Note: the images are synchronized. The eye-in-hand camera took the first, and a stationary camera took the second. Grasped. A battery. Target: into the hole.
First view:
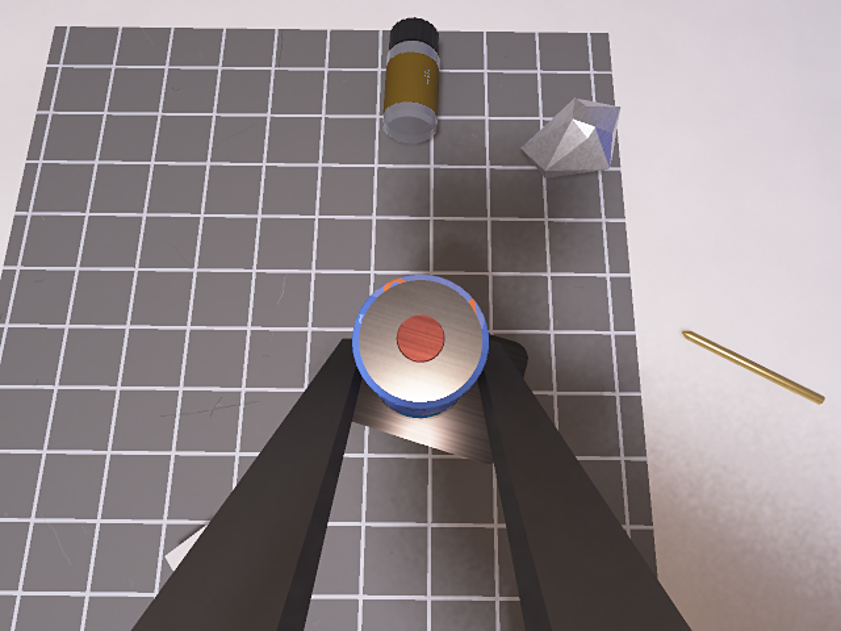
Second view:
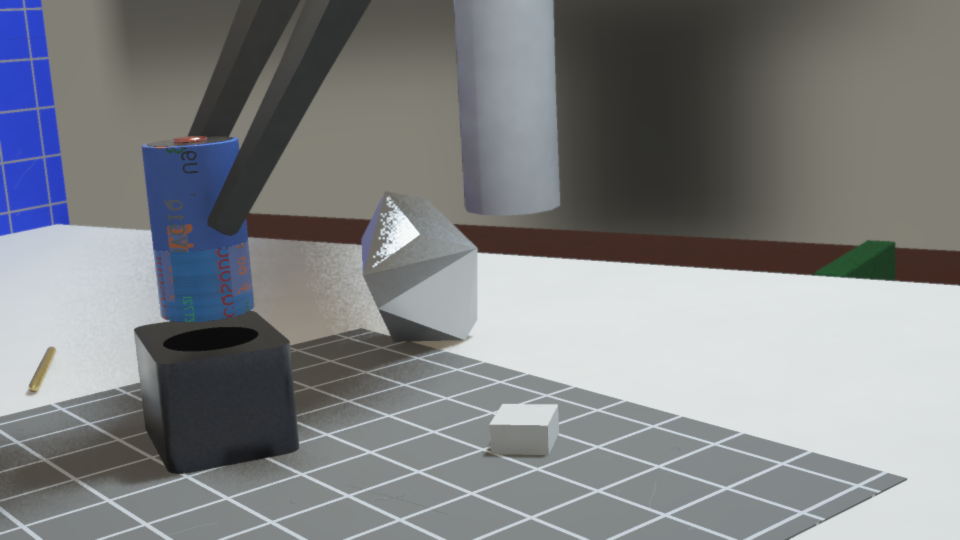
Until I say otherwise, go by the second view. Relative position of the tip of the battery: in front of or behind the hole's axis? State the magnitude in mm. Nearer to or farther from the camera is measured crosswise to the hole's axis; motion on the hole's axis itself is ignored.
in front, 0.1 mm

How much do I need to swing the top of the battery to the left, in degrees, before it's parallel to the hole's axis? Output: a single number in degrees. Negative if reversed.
0

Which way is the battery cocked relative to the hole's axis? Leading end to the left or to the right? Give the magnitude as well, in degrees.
0°
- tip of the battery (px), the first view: (419, 371)
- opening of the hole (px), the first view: (419, 375)
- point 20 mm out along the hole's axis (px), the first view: (420, 367)
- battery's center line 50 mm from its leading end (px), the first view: (420, 347)
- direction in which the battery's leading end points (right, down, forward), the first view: [0.00, 0.23, 0.97]
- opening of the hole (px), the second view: (211, 338)
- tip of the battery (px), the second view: (208, 311)
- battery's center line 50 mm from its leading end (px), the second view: (193, 172)
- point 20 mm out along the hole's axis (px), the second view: (205, 284)
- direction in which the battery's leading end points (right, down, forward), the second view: [0.06, 0.98, 0.20]
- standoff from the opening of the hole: 10.1 mm
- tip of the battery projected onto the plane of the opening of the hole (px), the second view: (210, 338)
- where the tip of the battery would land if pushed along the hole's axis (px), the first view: (419, 374)
